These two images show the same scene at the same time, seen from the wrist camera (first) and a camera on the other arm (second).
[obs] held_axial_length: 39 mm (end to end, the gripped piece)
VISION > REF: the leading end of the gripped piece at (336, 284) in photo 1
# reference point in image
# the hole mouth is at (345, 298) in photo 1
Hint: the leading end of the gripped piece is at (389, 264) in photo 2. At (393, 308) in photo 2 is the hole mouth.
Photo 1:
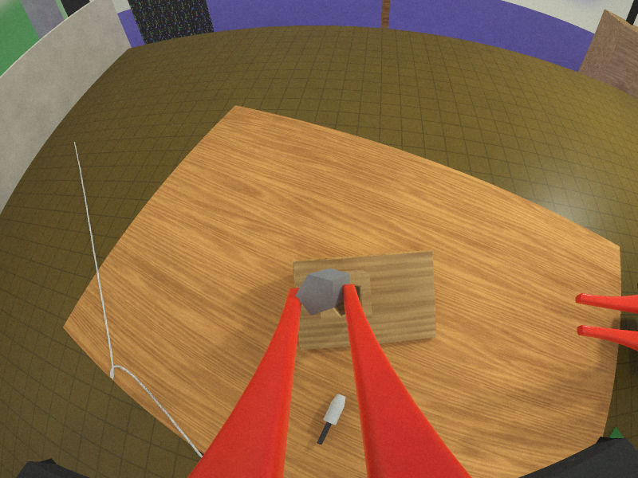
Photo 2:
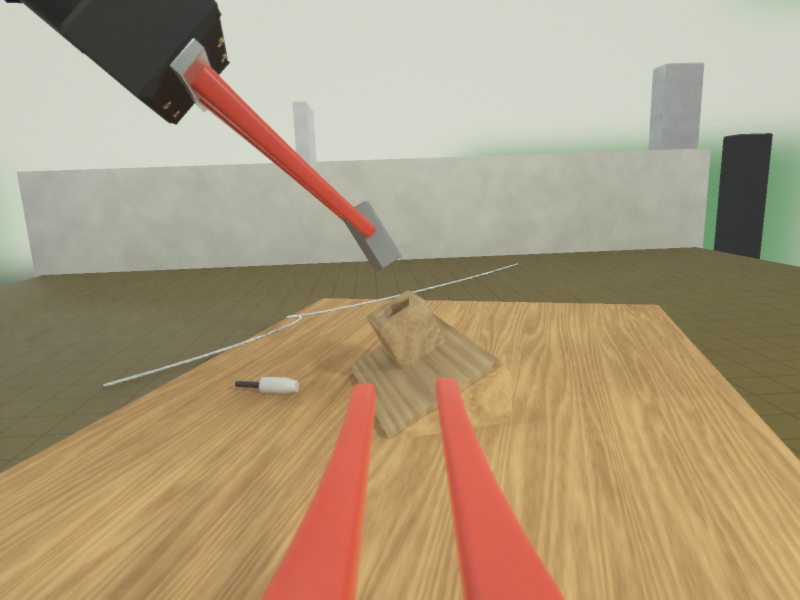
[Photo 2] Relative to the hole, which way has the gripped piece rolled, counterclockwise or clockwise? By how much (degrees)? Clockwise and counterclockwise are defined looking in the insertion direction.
0°

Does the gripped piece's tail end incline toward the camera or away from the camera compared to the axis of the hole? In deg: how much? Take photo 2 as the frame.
15° away

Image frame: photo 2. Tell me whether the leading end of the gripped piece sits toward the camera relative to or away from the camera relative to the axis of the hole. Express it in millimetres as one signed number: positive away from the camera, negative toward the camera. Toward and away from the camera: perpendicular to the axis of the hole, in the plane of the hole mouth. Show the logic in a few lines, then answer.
Tip at (389, 264), hole at (393, 308)
Gap along the axis ≈ 23.2 mm
Pushed straight in, it lands at (407, 296)
Its miss has a component of 3.7 px away from the camera
Scale that way ≈ 0.5 px/mm
Offset = 3.7 / 0.5 = 7.4 mm
Answer: +7.4

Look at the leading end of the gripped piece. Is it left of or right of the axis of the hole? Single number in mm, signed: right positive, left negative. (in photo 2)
+11.4
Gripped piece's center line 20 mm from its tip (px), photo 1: (327, 289)
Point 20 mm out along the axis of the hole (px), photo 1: (347, 303)
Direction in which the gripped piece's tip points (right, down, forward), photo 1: [0.28, 0.02, 0.96]
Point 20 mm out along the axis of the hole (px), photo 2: (377, 280)
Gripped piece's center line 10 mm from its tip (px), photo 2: (381, 249)
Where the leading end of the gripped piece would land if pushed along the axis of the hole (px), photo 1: (335, 280)

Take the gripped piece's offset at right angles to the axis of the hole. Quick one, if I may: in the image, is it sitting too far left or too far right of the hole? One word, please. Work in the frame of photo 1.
left

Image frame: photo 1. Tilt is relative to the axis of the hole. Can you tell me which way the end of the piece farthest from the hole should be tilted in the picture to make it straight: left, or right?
Right

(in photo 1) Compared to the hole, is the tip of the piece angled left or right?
Right.
